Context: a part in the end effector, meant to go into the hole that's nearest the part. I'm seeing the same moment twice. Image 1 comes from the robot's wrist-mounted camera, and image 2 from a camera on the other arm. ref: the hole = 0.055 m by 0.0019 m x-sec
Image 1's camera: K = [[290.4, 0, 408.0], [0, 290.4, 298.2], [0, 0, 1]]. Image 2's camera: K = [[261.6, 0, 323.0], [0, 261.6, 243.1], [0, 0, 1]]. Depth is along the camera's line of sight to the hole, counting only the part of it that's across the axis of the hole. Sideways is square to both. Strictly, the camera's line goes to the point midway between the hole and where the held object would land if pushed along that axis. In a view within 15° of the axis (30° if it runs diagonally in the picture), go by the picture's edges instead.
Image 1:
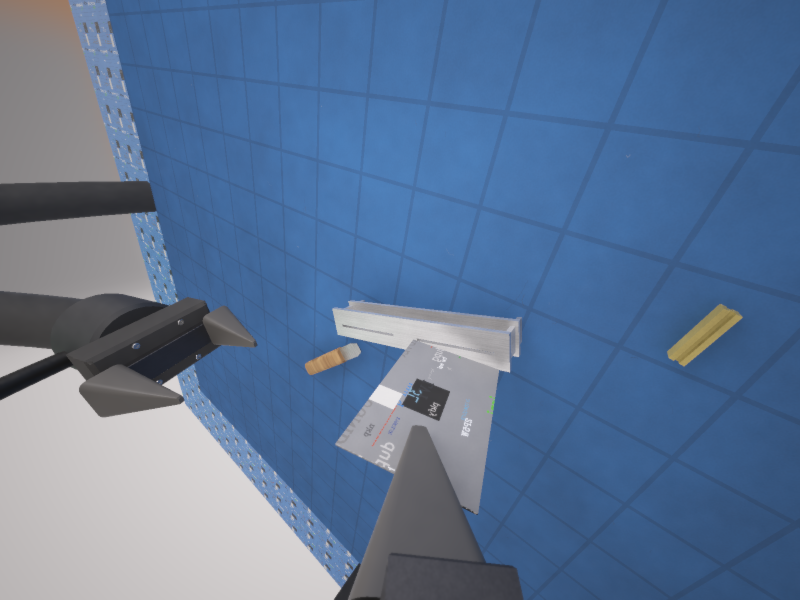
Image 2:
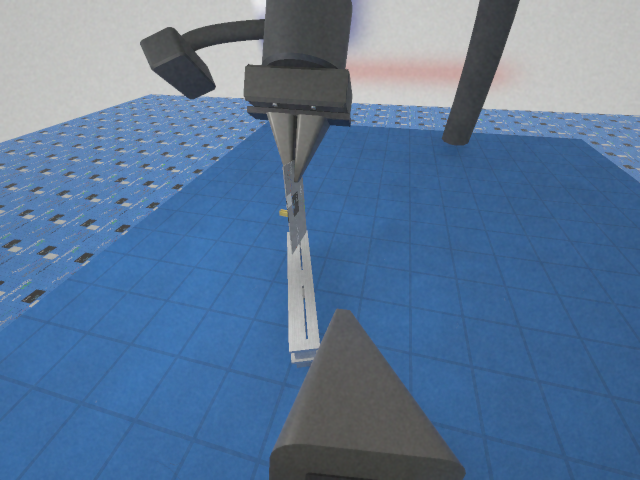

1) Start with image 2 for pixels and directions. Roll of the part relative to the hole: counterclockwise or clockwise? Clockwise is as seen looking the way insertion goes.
clockwise
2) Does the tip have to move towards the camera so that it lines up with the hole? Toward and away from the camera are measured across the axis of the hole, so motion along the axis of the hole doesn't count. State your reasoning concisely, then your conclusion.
Image 2: tip at (299, 242), hole at (300, 251)
Image 1: tip at (454, 354), hole at (452, 346)
Let g be the gap along the axis, d the offset away from image 2's camera, and s the offset to the right in image 2
s ≈ 0.2 mm
In image 2 it looks 10.1 mm out along the axis: 0.73 g + 0.68 d = 10.1
In image 1 it looks 2.5 mm out along the axis: 0.63 g - 0.54 d + 0.56 s = 2.5
Solving: g = 8.6 mm, d = 5.6 mm
So: yes
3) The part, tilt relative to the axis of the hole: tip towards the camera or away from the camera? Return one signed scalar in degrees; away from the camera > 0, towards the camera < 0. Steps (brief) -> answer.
Tip at (299, 242)
50 mm back along its center line: (295, 197)
If it were straight, that would be at (295, 203)
The difference has a component of 6.5 px away from the camera
At about 0.55 px/mm, that's 6.5 / 0.55 = 11.8 mm
Its rear end leans asin(11.8 / 50) = 14° that way, so its tip points towards the camera
So: -14
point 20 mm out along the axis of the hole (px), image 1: (437, 361)
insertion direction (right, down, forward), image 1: [0.57, -0.31, 0.76]
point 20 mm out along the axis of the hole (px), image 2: (299, 237)
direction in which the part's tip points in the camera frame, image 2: [0.04, 0.89, 0.46]
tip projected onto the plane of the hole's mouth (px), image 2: (300, 248)
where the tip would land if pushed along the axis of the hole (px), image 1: (460, 348)
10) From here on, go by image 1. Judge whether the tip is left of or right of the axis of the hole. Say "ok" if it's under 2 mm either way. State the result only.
right
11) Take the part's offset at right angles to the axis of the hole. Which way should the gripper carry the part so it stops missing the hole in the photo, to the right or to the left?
It should carry it to the left.
